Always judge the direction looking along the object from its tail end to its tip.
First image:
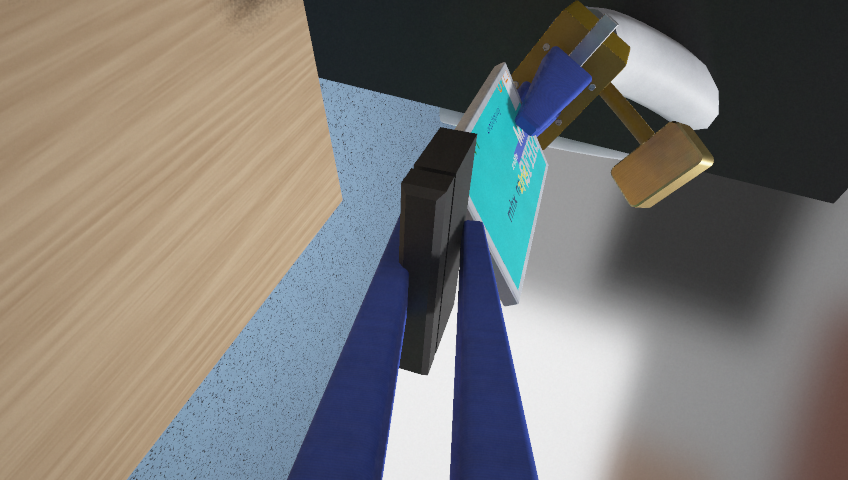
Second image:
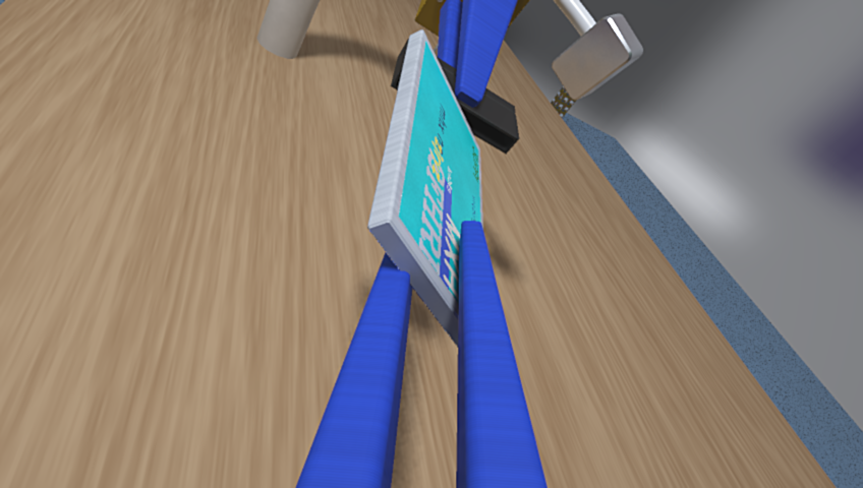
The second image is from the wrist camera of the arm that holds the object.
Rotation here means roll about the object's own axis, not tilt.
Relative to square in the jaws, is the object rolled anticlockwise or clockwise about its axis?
Anticlockwise
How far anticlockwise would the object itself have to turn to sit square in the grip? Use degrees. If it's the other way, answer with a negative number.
-28
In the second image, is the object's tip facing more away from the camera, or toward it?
Away
